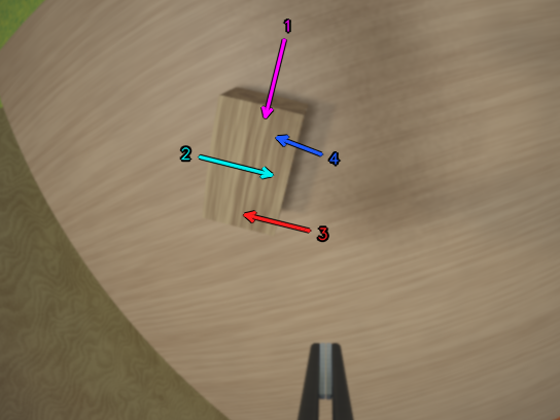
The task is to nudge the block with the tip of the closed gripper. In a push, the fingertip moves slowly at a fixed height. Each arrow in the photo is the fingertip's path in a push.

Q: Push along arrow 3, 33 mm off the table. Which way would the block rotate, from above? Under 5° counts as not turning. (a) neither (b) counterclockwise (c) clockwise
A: c

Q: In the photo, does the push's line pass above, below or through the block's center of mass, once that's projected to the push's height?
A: Below it

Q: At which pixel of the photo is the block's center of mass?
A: (253, 160)

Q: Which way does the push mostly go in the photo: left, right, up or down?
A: left
